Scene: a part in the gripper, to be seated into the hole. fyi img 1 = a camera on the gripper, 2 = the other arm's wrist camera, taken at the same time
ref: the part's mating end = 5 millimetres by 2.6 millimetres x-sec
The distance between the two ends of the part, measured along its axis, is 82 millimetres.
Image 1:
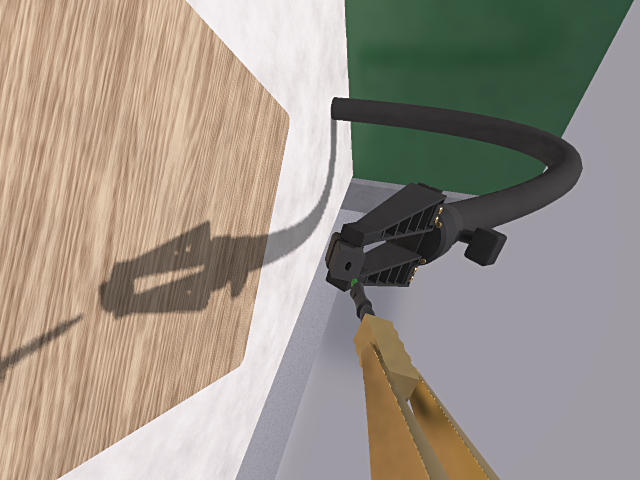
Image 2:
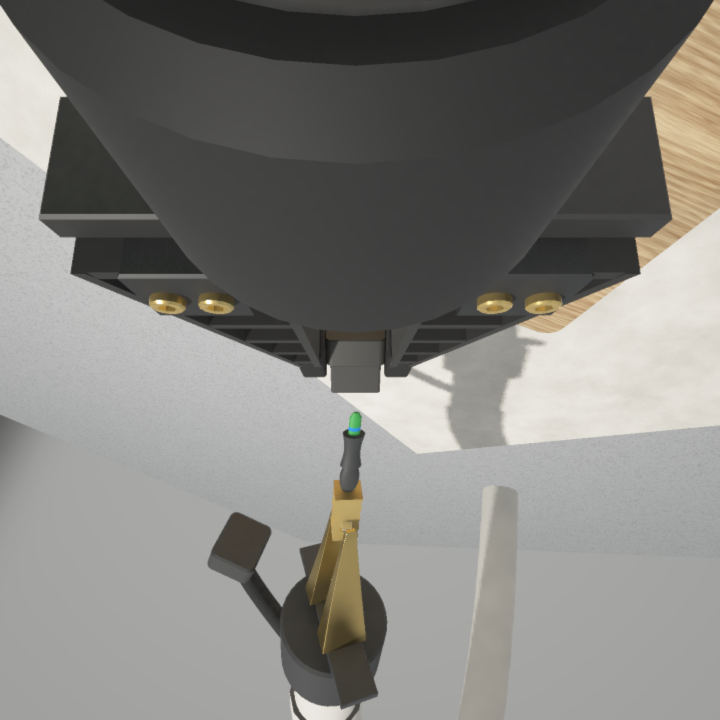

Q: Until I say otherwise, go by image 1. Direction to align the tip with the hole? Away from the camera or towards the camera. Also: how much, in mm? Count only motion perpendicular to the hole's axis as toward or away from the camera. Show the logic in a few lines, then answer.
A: Image 1: tip at (353, 280), hole at (348, 266)
Image 2: tip at (356, 412), hole at (355, 380)
Let g be the gap along the axis, d the offset away from image 1's camera, and s the offset to the right in image 1
s ≈ 0.1 mm
In image 1 it looks 7.9 mm out along the axis: 0.47 g + 0.88 d = 7.9
In image 2 it looks 13.0 mm out along the axis: 0.8 g + 0.34 d + 0.5 s = 13.0
Solving: g = 16.0 mm, d = 0.4 mm
=> Towards, 0.4 mm
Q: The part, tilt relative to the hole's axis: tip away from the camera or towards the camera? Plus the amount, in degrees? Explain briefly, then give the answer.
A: If it were straight, the part would be seen about 30° from end-on
It's seen about 26° from end-on
Its rear end leans 30 - 26 = 4° towards the camera, so its tip points away from the camera
=> Away, 4 degrees
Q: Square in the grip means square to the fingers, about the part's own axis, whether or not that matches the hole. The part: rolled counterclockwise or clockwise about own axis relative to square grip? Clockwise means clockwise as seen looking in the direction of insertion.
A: Counterclockwise
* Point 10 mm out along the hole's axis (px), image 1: (350, 274)
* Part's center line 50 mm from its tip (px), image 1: (373, 332)
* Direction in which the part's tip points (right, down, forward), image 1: [-0.07, -0.30, 0.95]
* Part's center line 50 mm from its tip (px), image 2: (347, 491)
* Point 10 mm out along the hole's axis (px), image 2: (355, 400)
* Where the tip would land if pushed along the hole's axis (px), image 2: (356, 380)
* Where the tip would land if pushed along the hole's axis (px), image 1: (348, 266)
